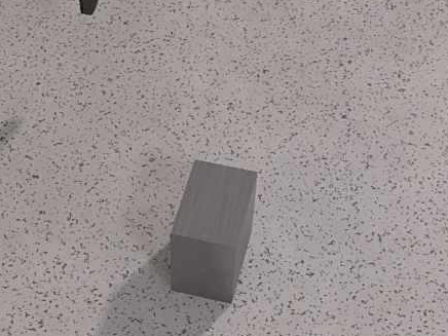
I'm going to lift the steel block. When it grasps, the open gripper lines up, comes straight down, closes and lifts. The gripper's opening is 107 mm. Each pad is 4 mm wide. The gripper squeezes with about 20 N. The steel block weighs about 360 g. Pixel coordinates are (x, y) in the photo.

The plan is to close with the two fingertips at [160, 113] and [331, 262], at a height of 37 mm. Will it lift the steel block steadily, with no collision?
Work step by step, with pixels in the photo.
Way in: clear.
The fingers overlap it by 5 mm from their tips.
They meet a corner or a slope.
That's too steep for friction to hold.
Answer: No.
